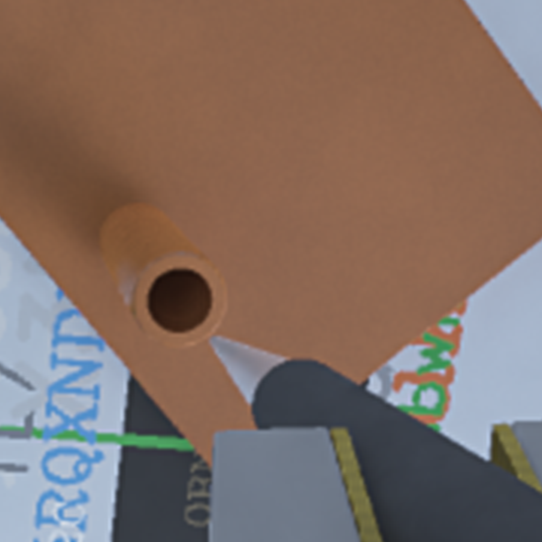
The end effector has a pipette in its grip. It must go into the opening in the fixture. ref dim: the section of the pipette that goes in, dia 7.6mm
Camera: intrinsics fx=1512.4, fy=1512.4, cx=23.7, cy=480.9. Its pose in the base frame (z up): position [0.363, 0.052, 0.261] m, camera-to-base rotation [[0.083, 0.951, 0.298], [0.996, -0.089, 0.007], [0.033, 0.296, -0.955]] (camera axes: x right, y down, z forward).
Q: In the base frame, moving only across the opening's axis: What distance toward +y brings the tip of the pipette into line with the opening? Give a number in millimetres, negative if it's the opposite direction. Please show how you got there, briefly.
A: Move to the right ≈ -3.2 mm, along [0.08, 1.00, 0.00]
Move toward the bottom of the picture ≈ -3.3 mm, along [1.00, -0.08, 0.00]
y: -3.2 × 1.0 + -3.3 × -0.08 = -2.9 mm
=> -2.9
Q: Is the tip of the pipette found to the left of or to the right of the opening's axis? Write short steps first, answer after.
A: Tip at [215, 341], opening at [179, 300]
Gap along the axis ≈ 11.4 mm
Pushed straight in, it lands at [202, 323]
Its miss has a component of 23.6 px to the right
Scale that way ≈ 7.3 px/mm
Offset = 23.6 / 7.3 = 3.2 mm
=> Right
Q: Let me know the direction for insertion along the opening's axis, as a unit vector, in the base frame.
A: [0.00, 0.00, -1.00]
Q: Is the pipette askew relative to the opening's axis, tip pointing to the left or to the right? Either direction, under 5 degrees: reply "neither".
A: neither
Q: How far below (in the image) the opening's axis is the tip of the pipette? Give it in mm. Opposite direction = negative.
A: 3.3
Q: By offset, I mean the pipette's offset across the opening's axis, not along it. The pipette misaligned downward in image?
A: Yes
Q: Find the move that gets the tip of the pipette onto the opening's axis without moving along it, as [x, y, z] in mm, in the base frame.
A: [-3.5, -3.0, 0.0]
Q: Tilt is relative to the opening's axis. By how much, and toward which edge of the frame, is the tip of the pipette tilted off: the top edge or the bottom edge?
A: 5° toward the bottom edge
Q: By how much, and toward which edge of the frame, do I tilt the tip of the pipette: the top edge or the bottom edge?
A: 5° toward the top edge
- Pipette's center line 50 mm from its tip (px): [292, 400]
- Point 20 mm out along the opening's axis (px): [201, 330]
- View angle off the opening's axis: 13 degrees
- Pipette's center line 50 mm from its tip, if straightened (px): [293, 447]
